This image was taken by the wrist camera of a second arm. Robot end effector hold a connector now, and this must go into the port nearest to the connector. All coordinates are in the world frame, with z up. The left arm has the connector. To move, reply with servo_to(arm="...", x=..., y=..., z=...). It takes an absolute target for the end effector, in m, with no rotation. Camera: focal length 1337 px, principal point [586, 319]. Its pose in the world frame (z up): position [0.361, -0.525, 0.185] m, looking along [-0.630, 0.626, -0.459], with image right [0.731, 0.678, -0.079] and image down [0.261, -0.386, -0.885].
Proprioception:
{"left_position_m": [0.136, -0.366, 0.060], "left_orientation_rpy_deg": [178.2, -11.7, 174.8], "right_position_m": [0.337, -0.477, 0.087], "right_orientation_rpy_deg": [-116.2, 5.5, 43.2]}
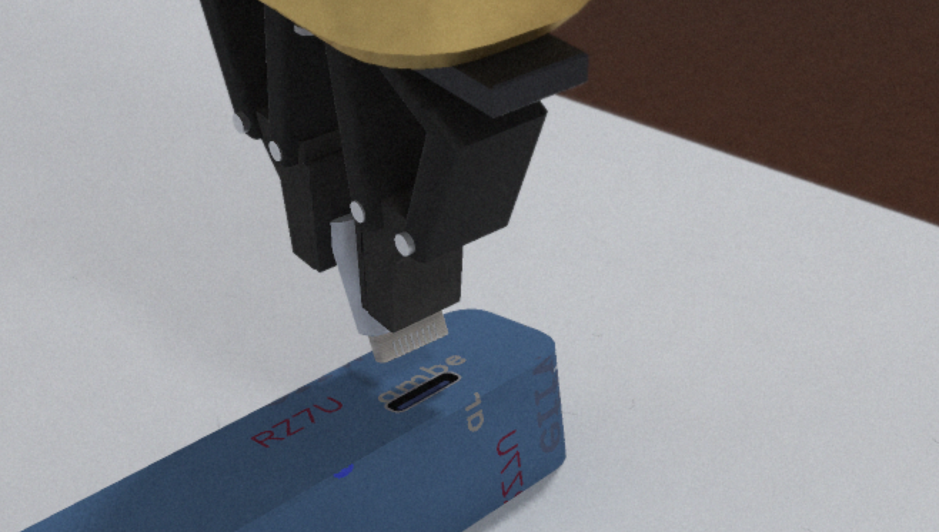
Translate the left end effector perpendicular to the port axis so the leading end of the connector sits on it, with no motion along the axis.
servo_to(arm="left", x=0.137, y=-0.366, z=0.060)
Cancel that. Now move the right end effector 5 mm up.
servo_to(arm="right", x=0.337, y=-0.477, z=0.092)
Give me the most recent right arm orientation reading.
[-116.2, 5.5, 43.2]
